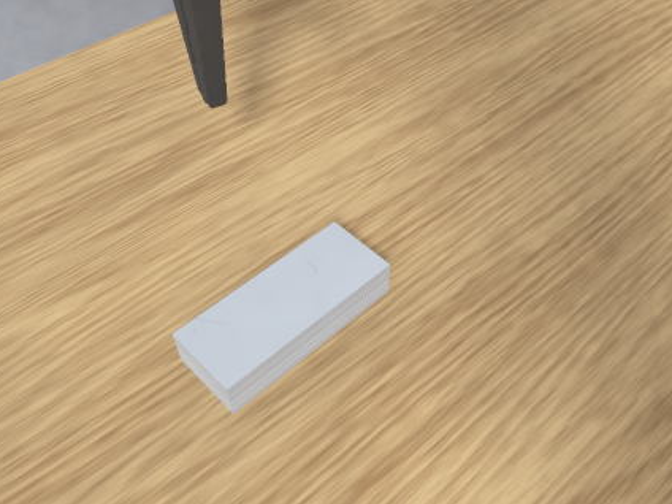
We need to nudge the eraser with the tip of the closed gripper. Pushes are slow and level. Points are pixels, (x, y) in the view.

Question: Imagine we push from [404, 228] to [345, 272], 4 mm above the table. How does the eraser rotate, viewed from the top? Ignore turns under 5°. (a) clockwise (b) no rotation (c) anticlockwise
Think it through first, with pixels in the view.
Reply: In the view, it goes mostly left.
The center of mass is at [287, 311]. Projected to the push's height, it's at [288, 315].
The push's line passes through the center of mass.
Pushing left, through the center of mass, slides it with almost no turn.
Answer: b
